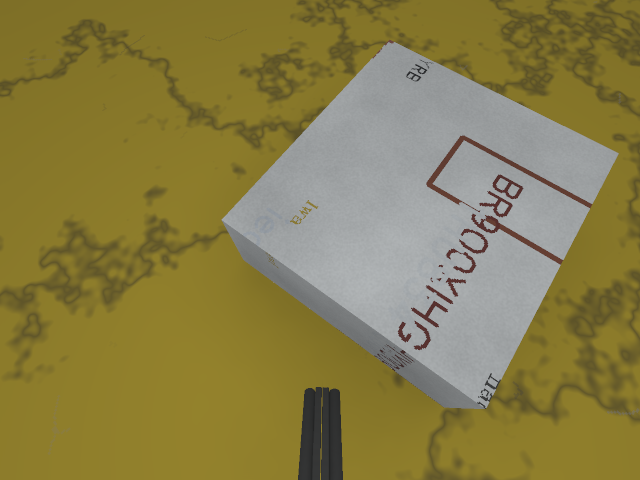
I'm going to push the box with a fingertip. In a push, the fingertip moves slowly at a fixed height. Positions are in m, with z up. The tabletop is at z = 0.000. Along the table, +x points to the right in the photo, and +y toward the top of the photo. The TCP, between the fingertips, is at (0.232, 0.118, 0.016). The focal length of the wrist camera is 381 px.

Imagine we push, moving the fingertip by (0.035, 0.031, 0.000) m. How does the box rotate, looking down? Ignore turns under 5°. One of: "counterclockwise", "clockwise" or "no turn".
counterclockwise
